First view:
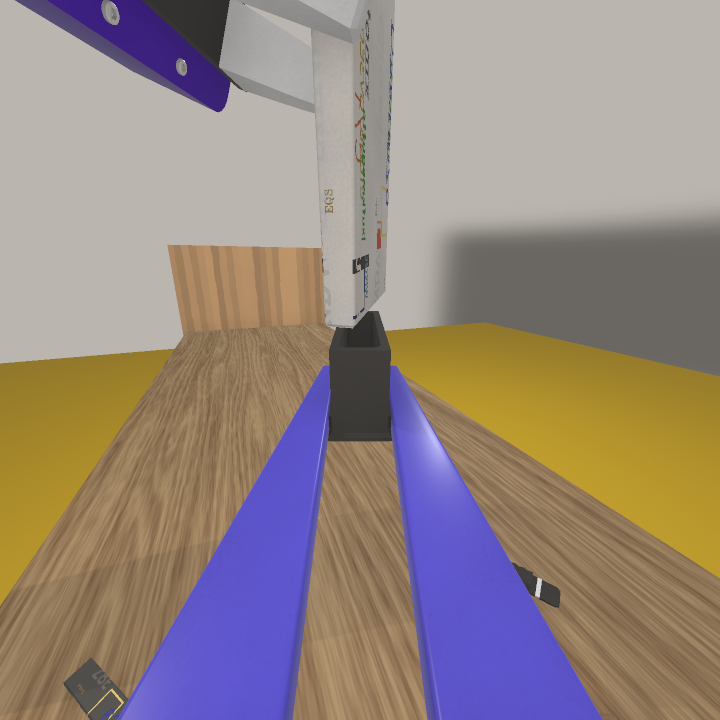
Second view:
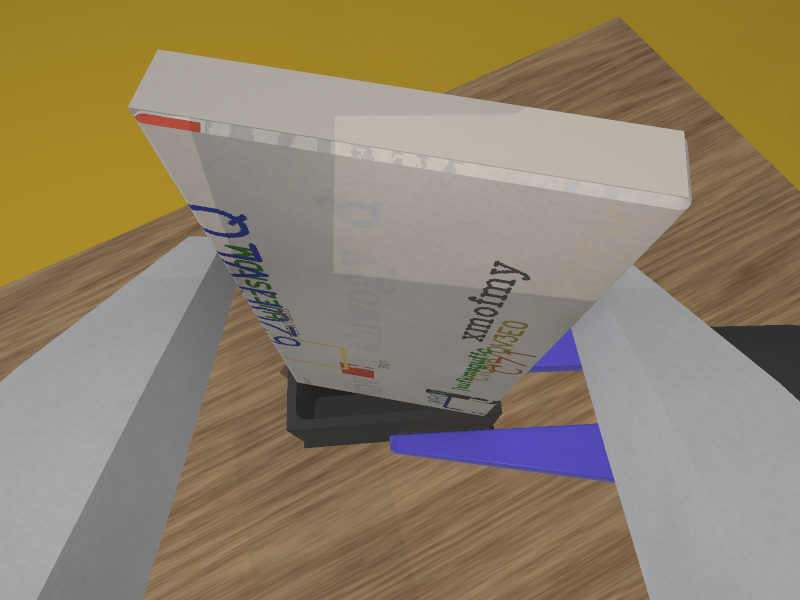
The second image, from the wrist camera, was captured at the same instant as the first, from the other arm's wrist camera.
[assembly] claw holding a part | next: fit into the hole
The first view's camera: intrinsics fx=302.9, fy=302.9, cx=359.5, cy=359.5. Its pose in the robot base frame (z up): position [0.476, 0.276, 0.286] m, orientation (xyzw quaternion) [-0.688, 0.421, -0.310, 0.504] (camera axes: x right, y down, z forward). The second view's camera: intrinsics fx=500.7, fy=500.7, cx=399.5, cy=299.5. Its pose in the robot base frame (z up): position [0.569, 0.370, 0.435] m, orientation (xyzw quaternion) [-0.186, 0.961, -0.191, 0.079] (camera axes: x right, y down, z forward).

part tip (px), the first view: (361, 306)
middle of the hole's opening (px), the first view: (359, 325)
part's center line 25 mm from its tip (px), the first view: (361, 247)
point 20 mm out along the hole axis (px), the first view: (359, 281)
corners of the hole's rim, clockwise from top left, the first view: (346, 312), (373, 312), (381, 347), (338, 347)
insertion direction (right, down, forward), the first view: [0.00, 0.94, 0.33]
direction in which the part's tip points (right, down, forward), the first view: [0.00, 0.91, 0.41]
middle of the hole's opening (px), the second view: (392, 391)
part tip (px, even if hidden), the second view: (392, 383)
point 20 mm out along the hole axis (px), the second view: (388, 376)
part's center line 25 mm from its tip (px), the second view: (394, 361)
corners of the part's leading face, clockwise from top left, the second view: (304, 353), (487, 386), (485, 414), (297, 380)
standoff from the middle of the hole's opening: 9 mm
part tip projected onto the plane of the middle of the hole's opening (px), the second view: (394, 389)
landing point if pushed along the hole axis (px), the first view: (361, 326)

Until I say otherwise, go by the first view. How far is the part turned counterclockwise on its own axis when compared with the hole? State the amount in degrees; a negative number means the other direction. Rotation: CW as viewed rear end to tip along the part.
-14

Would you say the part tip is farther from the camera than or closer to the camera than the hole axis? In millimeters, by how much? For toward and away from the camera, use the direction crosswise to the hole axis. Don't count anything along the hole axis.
1 mm closer

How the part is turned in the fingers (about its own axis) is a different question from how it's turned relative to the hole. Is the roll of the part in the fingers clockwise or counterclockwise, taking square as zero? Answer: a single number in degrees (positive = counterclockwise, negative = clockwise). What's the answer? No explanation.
-9

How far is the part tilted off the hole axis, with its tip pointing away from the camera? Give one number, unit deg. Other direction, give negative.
4

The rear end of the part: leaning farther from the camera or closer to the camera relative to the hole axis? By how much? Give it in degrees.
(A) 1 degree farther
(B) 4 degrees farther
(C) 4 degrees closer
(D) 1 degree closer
C
